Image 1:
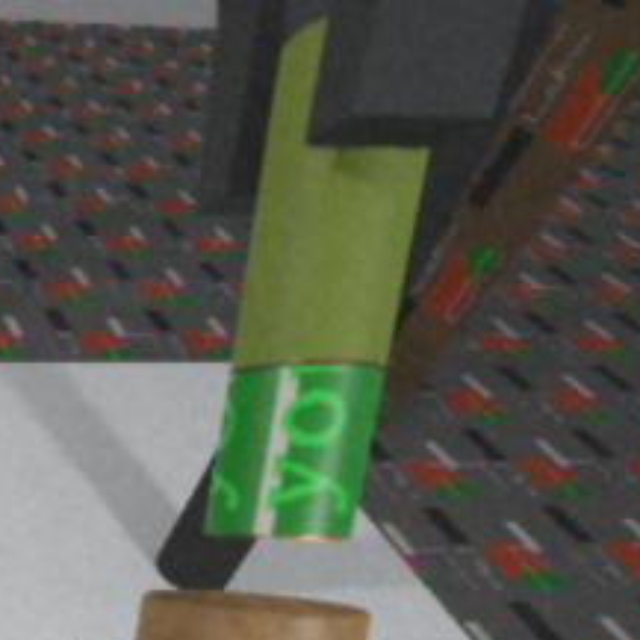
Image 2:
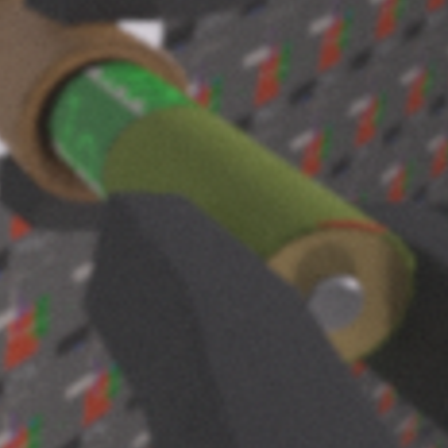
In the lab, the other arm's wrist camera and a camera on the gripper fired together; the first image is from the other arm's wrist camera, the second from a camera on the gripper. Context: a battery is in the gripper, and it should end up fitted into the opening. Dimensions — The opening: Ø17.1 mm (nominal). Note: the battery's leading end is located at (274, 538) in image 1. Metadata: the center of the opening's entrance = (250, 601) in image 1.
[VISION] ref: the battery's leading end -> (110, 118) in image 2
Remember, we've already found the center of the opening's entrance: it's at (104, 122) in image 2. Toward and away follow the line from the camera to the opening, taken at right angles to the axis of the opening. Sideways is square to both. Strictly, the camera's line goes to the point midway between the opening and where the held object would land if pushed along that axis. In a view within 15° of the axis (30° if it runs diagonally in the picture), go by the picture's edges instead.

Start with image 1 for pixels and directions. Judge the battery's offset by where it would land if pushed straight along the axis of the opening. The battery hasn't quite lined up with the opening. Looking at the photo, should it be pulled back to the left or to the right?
It should be pulled back to the left.

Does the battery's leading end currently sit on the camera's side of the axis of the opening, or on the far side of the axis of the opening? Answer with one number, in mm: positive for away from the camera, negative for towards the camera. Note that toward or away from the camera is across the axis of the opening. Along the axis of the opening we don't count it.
3
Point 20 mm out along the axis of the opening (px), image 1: (286, 416)
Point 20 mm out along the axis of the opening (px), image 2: (170, 175)
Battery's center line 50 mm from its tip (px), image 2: (326, 300)
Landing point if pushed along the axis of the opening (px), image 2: (89, 102)
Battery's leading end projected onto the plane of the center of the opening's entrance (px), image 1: (262, 599)
